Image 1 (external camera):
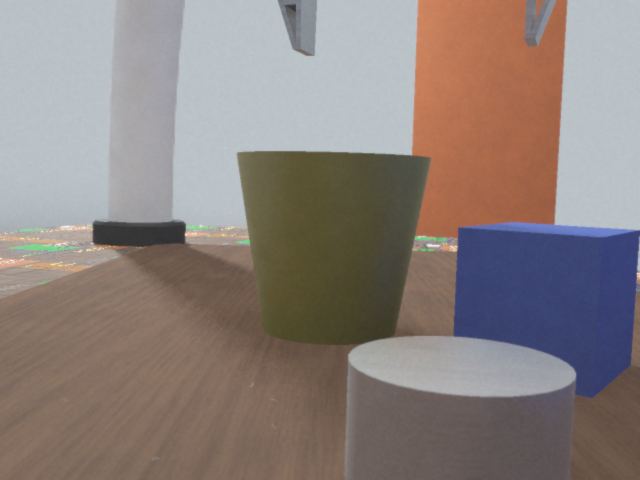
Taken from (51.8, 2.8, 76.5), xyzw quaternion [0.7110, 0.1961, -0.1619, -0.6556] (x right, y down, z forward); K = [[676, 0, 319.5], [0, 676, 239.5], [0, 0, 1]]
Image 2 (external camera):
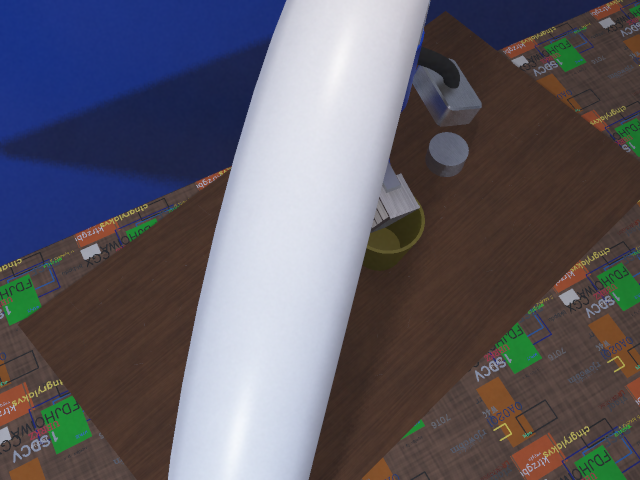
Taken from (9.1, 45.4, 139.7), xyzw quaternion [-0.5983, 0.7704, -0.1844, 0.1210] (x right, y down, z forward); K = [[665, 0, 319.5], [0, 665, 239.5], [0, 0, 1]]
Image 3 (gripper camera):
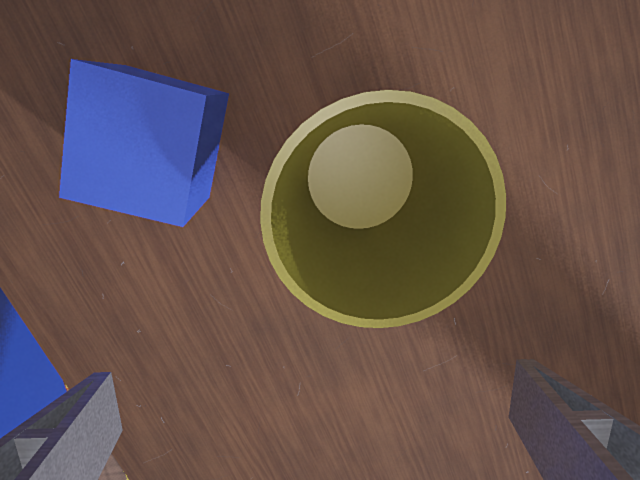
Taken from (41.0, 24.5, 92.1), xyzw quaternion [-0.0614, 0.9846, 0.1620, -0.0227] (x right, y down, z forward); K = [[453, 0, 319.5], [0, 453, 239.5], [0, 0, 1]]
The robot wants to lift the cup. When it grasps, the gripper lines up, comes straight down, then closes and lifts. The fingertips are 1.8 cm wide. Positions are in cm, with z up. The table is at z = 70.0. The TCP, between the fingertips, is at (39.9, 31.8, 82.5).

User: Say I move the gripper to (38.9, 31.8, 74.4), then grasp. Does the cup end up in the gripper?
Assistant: No.
